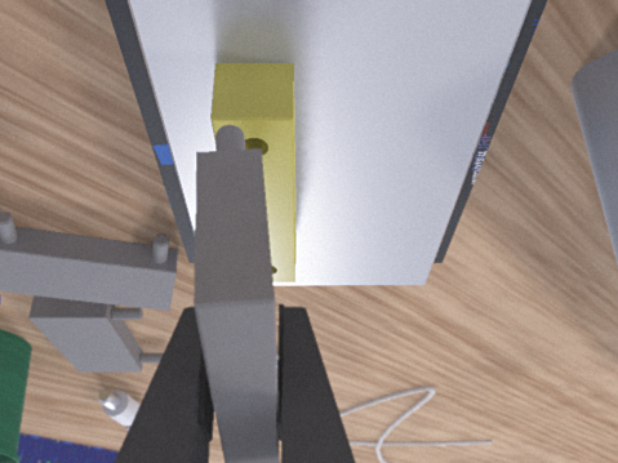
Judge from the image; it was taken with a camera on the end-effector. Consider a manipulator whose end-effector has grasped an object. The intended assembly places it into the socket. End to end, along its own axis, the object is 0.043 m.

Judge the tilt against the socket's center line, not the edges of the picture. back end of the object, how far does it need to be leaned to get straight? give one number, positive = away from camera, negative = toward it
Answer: +12°
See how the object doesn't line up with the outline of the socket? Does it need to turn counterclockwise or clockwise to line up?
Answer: counterclockwise
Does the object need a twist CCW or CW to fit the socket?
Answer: It needs a 2° twist CCW.
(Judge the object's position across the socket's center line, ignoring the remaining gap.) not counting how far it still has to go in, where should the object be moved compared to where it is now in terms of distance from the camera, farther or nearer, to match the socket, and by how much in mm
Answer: farther, 11.7 mm
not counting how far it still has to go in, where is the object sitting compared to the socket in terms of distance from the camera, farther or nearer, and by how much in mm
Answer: nearer, 11.7 mm
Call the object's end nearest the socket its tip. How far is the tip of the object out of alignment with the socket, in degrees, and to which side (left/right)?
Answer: 4 degrees, left
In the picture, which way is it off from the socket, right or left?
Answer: left
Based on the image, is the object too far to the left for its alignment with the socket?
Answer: Yes
